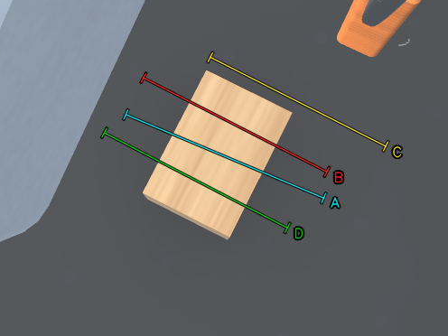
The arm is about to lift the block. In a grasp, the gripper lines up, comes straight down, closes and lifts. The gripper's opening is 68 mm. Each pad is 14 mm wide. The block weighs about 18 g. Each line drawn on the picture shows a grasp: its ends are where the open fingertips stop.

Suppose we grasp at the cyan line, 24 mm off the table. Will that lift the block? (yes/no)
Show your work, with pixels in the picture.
Open fingertips: (125, 114) and (323, 198)
Way in: clear.
Between the pads: nothing. They close 3 mm short of it.
Answer: no
